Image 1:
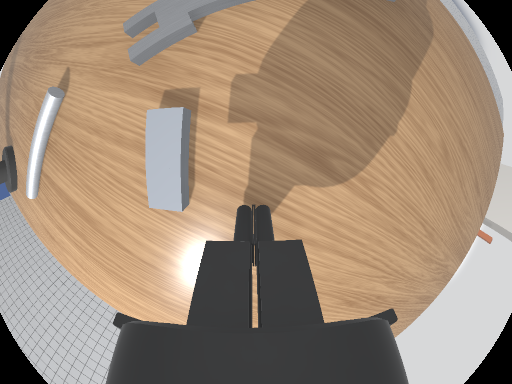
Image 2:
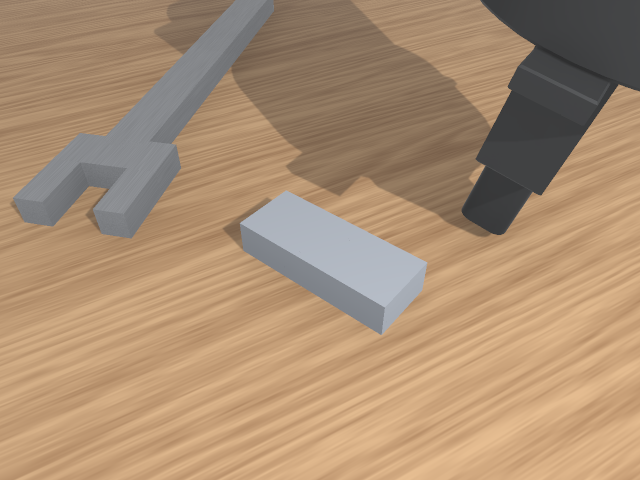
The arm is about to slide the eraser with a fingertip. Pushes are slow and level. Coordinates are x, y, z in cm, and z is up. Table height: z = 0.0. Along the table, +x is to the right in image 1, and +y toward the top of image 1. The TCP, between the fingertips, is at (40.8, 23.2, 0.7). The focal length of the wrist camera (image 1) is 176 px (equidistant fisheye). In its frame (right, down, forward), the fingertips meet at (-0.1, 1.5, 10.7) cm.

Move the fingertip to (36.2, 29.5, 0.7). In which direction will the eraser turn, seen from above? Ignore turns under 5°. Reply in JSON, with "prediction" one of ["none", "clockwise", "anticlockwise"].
{"prediction": "anticlockwise"}

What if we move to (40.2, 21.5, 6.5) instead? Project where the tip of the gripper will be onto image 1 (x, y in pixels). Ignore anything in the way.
(237, 317)

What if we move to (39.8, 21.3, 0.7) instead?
(238, 243)

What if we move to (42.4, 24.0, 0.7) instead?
(280, 204)
